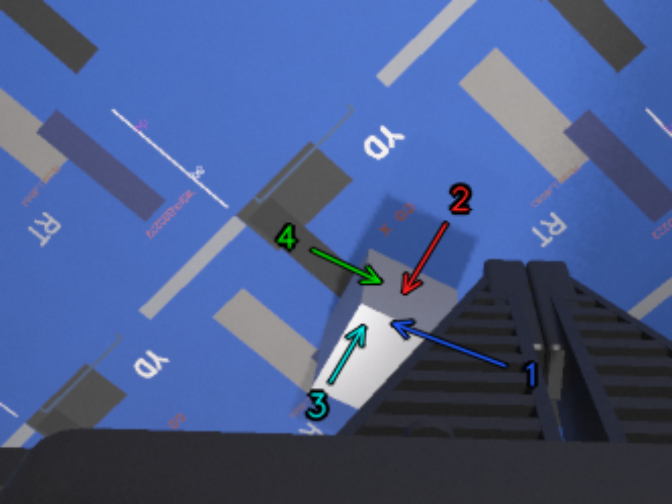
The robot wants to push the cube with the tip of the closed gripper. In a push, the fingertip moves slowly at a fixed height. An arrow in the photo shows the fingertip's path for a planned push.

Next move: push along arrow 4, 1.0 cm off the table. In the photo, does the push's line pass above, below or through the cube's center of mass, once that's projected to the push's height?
Above it

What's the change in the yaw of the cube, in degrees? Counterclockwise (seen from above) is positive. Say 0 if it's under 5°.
-40
